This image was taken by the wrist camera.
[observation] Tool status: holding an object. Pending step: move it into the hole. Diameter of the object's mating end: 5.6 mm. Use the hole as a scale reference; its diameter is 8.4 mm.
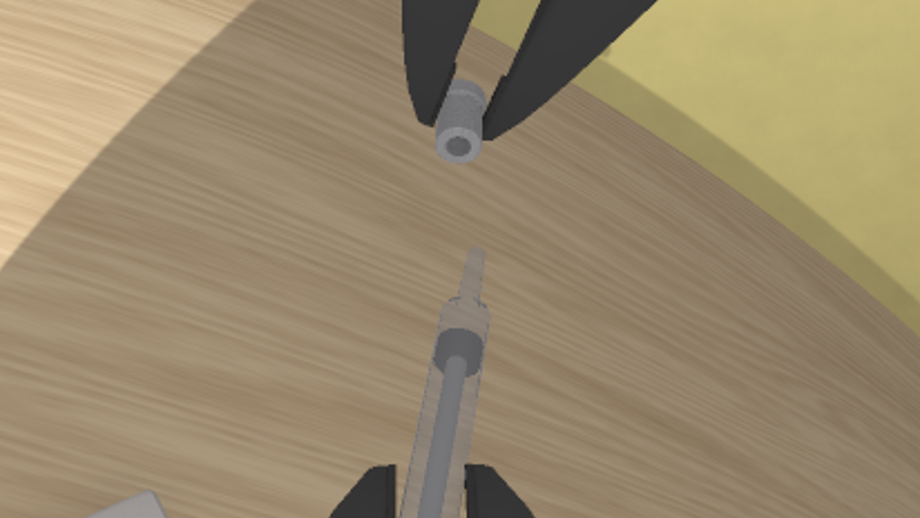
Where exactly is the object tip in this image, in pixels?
[476, 253]
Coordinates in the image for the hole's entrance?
[458, 146]
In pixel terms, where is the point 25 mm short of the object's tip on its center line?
[464, 322]
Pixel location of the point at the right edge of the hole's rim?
[471, 146]
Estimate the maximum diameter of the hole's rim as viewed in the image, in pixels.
26 px
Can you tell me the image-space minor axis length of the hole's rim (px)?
20 px
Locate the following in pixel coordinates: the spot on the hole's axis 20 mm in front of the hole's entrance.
[457, 184]
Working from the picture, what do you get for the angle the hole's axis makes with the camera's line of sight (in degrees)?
37.2 degrees
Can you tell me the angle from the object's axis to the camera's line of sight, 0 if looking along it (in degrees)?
42.5 degrees
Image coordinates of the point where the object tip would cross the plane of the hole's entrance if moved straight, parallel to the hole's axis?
[477, 106]
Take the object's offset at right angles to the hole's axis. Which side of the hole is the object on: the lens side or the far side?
the lens side
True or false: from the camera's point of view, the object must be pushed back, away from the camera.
True
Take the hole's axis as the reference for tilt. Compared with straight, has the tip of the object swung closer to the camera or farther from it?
farther
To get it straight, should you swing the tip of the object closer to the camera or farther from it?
closer
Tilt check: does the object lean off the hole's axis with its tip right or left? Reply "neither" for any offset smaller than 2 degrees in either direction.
right
